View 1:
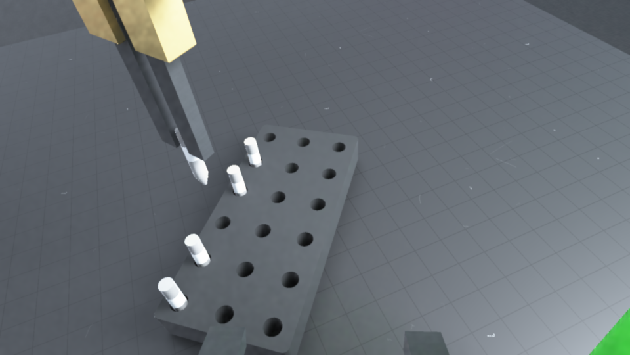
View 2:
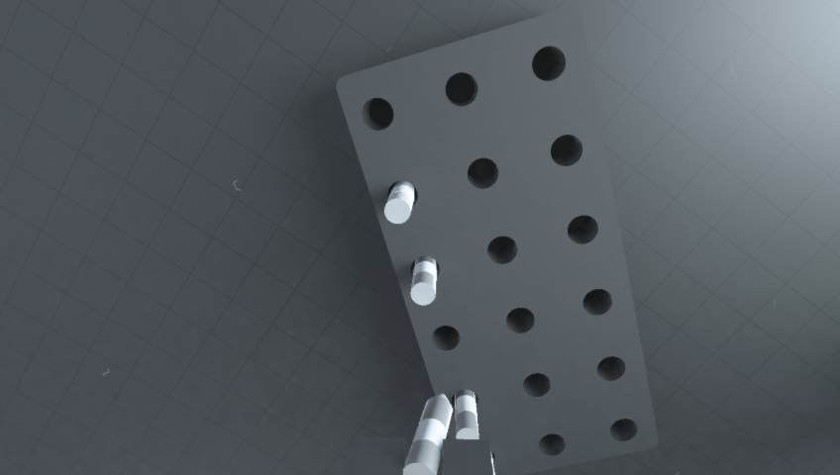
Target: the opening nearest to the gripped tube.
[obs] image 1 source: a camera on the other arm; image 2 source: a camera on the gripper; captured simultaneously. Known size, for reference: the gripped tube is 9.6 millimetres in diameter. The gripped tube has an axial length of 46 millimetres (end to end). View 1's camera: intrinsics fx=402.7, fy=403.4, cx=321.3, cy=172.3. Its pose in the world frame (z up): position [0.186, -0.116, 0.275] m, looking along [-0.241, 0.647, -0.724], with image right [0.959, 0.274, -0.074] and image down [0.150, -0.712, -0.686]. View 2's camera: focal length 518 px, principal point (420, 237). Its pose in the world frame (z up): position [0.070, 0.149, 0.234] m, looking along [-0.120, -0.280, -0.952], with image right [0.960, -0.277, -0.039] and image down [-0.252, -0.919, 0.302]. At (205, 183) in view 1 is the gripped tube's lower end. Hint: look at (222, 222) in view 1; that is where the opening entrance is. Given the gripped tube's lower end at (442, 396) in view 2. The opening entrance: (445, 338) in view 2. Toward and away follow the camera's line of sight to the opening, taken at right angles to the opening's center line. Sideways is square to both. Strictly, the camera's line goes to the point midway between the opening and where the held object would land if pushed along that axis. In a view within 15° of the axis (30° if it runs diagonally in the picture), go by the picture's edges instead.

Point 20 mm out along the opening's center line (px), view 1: (215, 206)
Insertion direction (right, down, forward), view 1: [0.07, 0.69, 0.72]
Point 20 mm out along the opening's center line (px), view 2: (446, 361)
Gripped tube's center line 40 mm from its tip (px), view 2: (421, 464)
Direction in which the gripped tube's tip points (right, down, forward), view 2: [0.19, -0.21, 0.96]
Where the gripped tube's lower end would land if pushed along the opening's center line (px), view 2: (442, 337)
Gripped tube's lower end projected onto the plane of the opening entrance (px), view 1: (221, 221)
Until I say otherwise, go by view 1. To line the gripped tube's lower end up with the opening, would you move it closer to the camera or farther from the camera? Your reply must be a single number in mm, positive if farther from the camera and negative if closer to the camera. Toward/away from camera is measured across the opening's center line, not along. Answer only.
-1.6
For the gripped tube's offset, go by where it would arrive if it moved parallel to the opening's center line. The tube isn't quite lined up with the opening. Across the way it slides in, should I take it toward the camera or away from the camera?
toward
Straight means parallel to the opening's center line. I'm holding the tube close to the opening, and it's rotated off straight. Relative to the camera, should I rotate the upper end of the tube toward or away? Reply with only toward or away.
toward
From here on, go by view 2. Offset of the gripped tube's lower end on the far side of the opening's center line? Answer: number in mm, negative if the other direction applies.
-0.3
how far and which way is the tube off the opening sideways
1.7 mm left
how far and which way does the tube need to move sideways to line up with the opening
1.7 mm right
